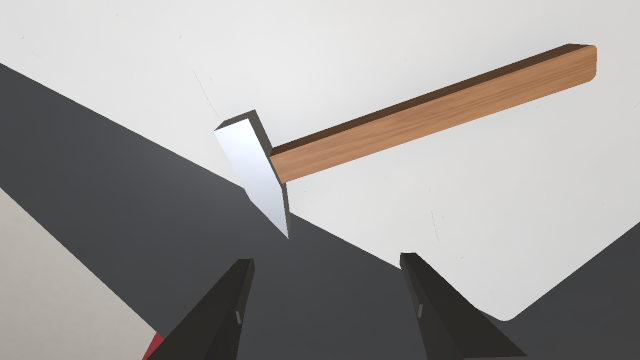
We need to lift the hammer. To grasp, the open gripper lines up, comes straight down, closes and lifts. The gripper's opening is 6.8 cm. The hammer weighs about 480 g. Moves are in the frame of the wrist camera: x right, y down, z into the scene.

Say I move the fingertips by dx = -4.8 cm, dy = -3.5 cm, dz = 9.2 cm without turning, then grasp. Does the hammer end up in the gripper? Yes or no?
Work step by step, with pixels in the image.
Open fingertips: (217, 185) and (306, 181)
Their height above the table: 1.8 cm
Way in: clear.
The fingers overlap it by 0.8 cm from their tips.
Width at the pads: 3.0 cm
Once gripped, the pads press on it about 10° from head-on.
Weight: about 480 g
Center of mass: (278, 162), 1.7 cm horizontally from the middle of where it's gripped
The pads can hold that.
Answer: Yes

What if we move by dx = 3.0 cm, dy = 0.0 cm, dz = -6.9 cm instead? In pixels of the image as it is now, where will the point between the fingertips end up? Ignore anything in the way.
(457, 335)

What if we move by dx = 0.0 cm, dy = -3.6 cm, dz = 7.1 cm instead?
(324, 182)

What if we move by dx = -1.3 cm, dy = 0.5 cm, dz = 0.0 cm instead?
(300, 270)

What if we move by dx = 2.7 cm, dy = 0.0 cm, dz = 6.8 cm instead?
(363, 234)

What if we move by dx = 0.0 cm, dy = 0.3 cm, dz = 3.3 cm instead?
(325, 251)

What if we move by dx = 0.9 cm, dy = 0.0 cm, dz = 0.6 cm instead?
(344, 257)

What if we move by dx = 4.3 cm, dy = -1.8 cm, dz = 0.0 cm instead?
(418, 222)
